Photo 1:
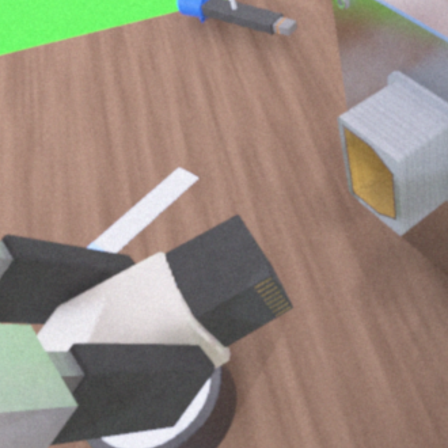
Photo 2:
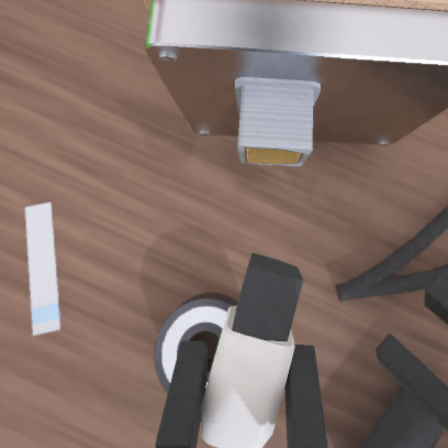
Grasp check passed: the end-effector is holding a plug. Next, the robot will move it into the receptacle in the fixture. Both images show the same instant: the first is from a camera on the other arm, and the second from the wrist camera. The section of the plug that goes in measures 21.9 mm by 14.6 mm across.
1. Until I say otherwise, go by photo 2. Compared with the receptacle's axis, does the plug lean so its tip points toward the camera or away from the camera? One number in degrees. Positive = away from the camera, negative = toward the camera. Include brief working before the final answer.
If it were straight, the plug would be seen about 94° from end-on
It's seen about 100° from end-on
Its tail end leans 100 - 94 = 6° away from the camera, so its tip points toward the camera
Answer: -6
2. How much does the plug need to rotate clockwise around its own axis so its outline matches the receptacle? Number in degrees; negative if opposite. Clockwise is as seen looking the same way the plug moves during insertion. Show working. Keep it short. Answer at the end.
Across its tip, its midline runs from (250, 258) to (300, 272)
Matched to the receptacle, that would run from (250, 258) to (300, 272)
So it's rolled about 0°
Answer: 0
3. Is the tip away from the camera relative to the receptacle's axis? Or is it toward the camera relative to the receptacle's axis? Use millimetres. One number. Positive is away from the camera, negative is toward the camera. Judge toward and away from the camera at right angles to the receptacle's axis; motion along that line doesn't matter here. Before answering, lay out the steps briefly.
Photo 2: tip at (275, 265), receptacle at (272, 157)
Photo 1: tip at (269, 265), receptacle at (370, 178)
Let g be the gap along the axis, d the offset away from photo 2's camera, and s the offset to the right in photo 2
s ≈ 2.3 mm
In photo 2 it looks 30.3 mm out along the axis: 0.98 g + 0.19 d = 30.3
In photo 1 it looks 2.5 mm across the axis (down is positive): 0.62 d + 0.79 s = 2.5
Solving: g = 30.7 mm, d = 1.1 mm
Answer: +1.1
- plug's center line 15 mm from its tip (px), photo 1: (203, 303)
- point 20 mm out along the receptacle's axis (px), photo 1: (302, 227)
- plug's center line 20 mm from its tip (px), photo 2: (256, 338)
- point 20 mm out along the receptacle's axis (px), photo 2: (269, 226)
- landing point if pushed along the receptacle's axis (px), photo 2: (280, 158)
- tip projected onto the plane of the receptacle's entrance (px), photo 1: (377, 187)
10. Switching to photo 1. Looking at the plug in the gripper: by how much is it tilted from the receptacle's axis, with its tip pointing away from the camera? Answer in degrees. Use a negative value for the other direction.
-13
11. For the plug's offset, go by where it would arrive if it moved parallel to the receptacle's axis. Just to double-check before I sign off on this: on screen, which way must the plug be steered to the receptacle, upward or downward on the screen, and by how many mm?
Upward, 2.5 mm
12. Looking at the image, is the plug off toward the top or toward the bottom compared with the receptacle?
It's off toward the bottom of the image.
